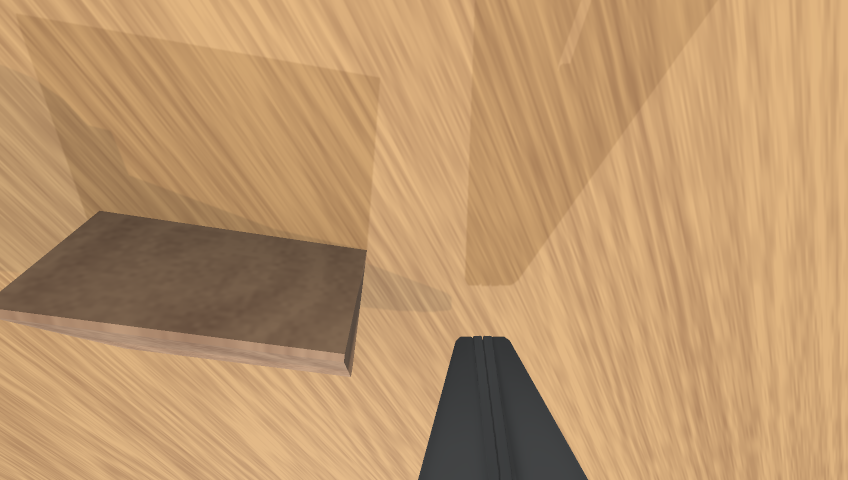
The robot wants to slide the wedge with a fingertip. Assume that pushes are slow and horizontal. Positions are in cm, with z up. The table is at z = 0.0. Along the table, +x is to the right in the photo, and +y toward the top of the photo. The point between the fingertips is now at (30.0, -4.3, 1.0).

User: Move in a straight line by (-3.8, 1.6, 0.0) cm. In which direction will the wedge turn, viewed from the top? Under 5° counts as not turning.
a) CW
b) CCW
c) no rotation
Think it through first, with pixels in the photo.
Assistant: The push goes from (481, 343) to (307, 287).
In the photo, it goes mostly left.
The center of mass is at (221, 312).
The push's line passes above the center of mass.
Pushing left, above the center of mass, turns it counterclockwise.
Answer: b

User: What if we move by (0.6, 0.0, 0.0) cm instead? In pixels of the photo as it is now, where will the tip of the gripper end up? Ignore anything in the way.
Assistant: (506, 344)
